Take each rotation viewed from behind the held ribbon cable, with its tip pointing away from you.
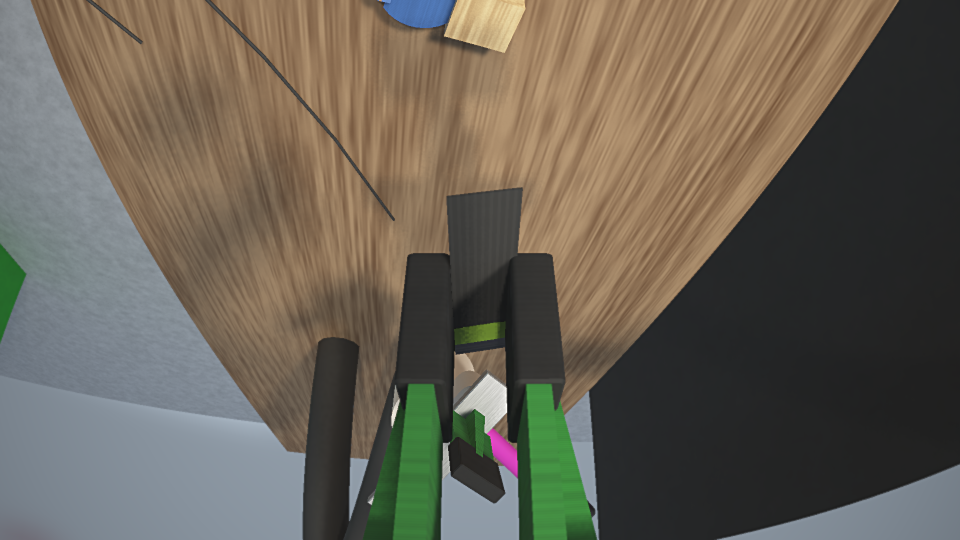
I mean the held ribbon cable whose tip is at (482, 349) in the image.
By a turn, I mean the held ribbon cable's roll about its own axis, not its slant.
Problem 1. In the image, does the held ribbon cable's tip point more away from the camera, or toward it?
away
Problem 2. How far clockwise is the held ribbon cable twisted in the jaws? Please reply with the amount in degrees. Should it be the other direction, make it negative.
-10
